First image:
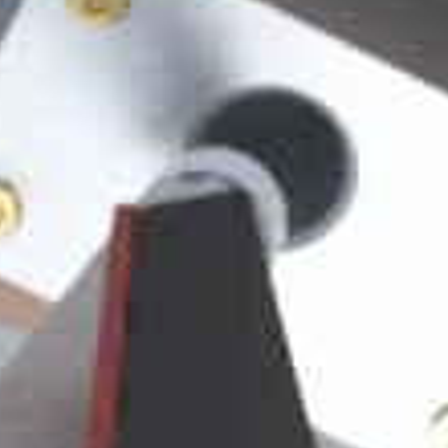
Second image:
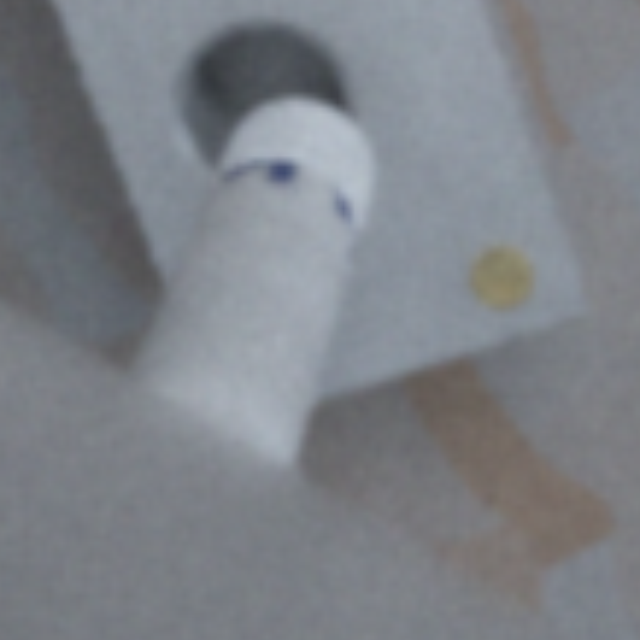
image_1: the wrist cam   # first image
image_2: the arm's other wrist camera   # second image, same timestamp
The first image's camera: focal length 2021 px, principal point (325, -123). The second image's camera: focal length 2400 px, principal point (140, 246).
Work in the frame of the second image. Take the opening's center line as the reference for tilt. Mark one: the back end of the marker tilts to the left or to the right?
left
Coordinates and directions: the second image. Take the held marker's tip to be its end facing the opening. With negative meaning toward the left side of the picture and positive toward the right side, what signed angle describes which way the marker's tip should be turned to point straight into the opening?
-5°
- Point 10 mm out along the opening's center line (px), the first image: (264, 215)
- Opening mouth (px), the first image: (269, 170)
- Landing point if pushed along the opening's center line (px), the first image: (221, 179)
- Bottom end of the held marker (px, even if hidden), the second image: (301, 165)
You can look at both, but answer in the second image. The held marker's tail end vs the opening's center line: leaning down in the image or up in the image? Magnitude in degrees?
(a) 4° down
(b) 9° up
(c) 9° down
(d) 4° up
c
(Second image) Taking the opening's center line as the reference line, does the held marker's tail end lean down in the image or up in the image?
Down
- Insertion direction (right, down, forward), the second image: [0.12, -0.29, 0.95]
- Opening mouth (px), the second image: (262, 111)
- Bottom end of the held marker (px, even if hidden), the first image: (214, 217)
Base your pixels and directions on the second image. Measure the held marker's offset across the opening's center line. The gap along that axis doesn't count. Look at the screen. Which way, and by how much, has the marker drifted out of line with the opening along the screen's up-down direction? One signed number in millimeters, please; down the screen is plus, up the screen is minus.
+2.0 mm
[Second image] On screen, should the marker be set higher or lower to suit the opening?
higher
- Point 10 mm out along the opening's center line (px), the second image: (253, 143)
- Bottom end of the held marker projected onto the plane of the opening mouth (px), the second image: (307, 137)
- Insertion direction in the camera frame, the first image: [0.01, -0.21, 0.98]
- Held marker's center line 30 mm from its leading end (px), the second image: (233, 354)
